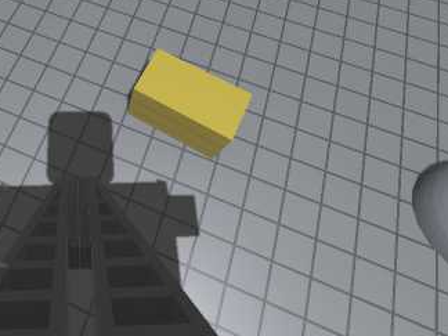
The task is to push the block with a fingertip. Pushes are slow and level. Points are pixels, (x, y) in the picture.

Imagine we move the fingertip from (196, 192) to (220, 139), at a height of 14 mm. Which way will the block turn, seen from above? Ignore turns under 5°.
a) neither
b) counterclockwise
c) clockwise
b
